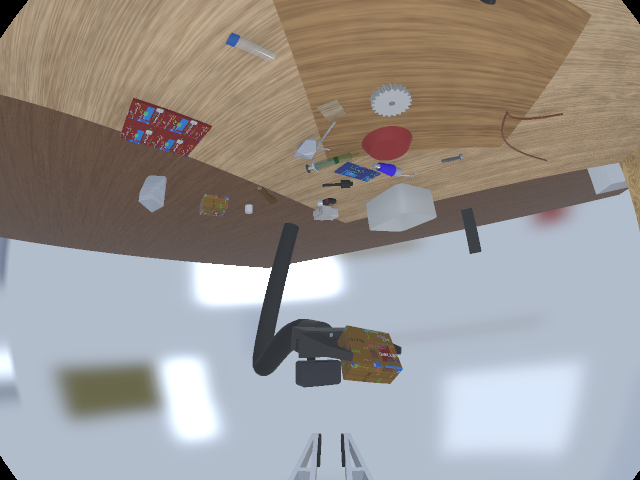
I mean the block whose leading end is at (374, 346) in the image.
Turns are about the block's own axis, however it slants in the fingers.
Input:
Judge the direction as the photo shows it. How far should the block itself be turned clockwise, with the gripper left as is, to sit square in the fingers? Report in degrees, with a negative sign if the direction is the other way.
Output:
-16.5
